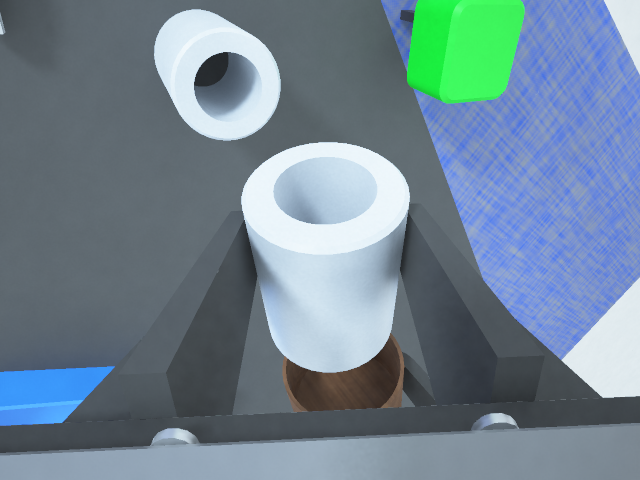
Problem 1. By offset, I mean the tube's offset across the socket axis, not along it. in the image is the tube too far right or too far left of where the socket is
too far left
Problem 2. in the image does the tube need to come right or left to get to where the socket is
right
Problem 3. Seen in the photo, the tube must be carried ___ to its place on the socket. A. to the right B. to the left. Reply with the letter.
A
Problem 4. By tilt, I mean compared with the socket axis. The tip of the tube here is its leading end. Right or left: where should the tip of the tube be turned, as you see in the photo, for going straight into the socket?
right
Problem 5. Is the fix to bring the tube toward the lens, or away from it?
Toward the lens, 3.2 mm.
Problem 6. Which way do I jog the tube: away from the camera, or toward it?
toward
